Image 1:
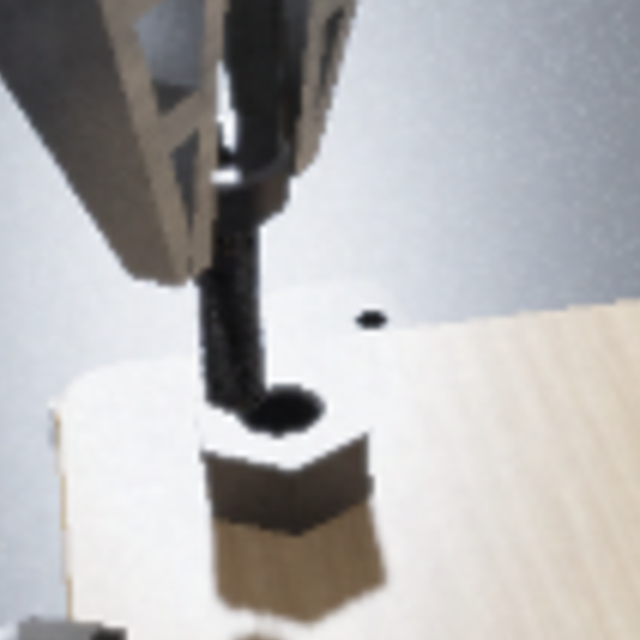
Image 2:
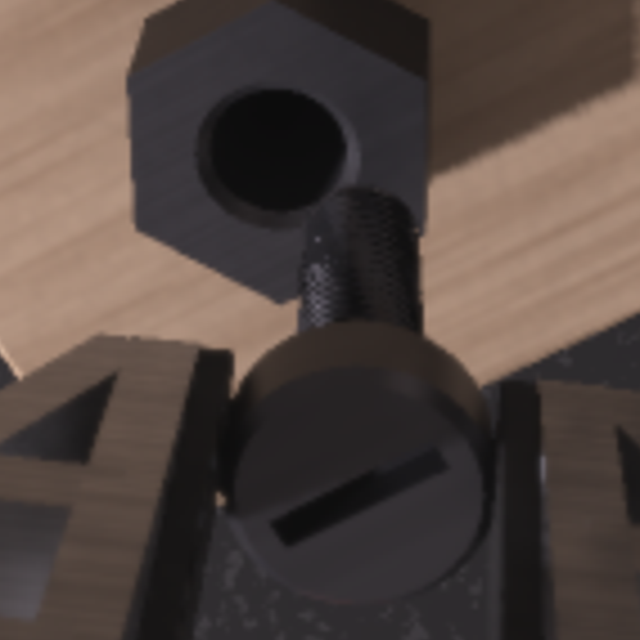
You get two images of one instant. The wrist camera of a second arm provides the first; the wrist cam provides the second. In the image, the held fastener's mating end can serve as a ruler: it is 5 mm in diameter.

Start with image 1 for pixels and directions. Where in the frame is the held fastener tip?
(234, 394)
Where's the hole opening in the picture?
(280, 410)
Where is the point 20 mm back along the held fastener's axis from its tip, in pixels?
(219, 160)
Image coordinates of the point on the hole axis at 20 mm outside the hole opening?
(263, 176)
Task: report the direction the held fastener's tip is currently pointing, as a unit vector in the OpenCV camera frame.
[0.02, 0.78, 0.62]
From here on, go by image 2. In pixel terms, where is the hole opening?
(277, 156)
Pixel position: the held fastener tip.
(361, 235)
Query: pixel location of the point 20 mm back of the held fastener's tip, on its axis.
(358, 480)
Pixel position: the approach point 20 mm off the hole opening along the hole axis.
(232, 398)
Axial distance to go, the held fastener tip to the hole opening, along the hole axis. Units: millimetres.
3.5 mm
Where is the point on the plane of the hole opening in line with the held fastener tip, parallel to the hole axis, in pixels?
(365, 198)
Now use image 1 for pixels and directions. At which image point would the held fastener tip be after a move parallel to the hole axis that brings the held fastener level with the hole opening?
(238, 433)
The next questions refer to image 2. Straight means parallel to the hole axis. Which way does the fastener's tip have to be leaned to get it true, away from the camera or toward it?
Toward
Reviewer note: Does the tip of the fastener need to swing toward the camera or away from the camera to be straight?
The tip needs to swing 3° toward the camera.
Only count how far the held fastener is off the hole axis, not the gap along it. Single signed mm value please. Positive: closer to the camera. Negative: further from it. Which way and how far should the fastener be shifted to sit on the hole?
1.4
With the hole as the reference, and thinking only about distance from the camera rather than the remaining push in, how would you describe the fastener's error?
Further from the camera than the target
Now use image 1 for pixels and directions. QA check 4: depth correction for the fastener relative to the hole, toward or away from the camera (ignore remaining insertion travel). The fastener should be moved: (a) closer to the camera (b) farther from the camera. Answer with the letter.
b
